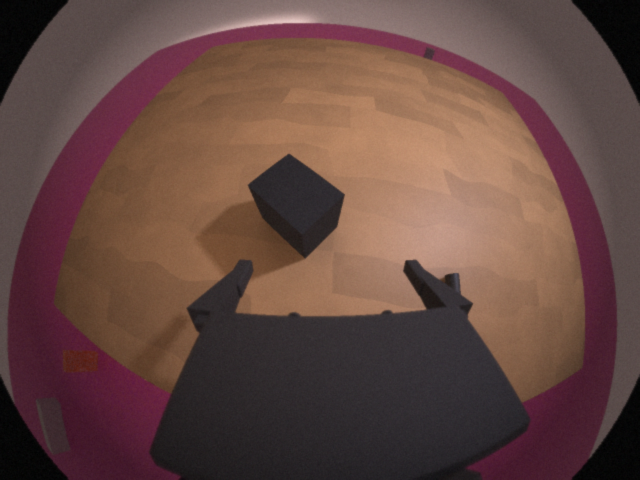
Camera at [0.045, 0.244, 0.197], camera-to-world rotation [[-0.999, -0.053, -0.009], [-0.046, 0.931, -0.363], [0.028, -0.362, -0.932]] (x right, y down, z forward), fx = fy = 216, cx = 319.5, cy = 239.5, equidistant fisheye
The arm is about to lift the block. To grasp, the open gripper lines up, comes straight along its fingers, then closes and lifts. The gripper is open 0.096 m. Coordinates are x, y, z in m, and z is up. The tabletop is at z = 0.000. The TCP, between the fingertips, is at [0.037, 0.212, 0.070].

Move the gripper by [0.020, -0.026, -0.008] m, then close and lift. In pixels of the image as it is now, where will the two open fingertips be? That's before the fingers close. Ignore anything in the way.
[235, 231] and [370, 231]

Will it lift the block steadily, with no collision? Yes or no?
No

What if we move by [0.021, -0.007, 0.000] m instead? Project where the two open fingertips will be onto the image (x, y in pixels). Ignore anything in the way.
[224, 253] and [372, 254]

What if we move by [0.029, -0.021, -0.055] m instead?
[241, 256] and [347, 257]

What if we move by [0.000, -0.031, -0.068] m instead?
[276, 252] and [374, 252]

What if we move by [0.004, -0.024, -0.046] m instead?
[266, 252] and [377, 252]

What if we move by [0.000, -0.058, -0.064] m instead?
[278, 224] and [374, 225]

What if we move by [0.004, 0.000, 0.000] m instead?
[247, 265] and [398, 265]

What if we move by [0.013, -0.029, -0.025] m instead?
[251, 237] and [373, 237]

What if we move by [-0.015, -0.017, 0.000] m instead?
[278, 241] and [420, 242]
